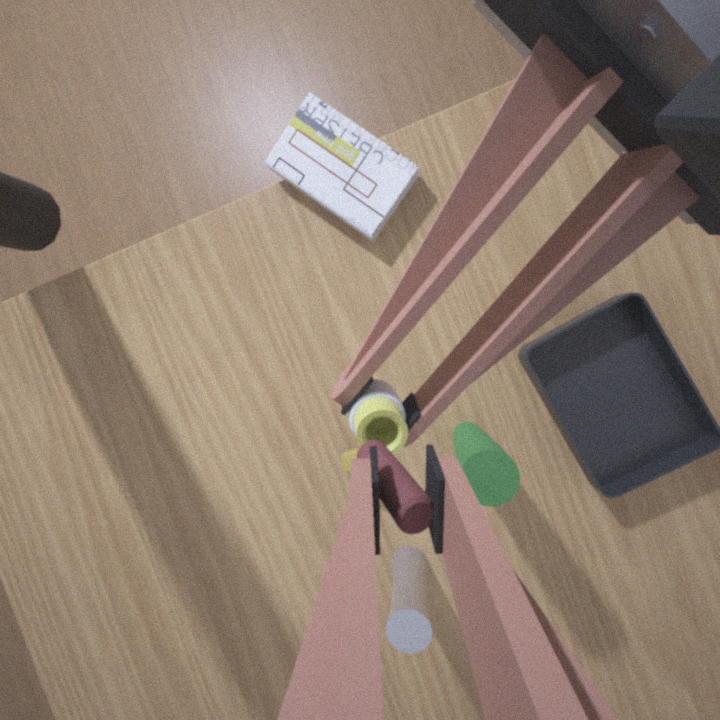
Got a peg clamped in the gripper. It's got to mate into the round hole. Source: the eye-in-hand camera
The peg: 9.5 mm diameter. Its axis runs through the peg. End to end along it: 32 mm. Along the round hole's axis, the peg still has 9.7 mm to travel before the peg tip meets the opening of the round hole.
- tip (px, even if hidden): x=371, y=453
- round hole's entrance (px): x=382, y=434
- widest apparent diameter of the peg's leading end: 26 px
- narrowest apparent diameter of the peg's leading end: 22 px
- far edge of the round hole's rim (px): x=386, y=449
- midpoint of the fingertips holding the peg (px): x=401, y=478
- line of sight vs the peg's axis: 31 degrees
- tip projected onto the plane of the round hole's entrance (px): x=367, y=439
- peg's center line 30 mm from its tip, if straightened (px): x=385, y=517
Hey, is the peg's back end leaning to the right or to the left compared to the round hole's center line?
right
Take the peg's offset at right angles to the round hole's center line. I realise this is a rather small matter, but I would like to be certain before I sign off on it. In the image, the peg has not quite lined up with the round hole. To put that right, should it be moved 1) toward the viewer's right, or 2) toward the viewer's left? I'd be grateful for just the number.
1
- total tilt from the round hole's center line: 13 degrees
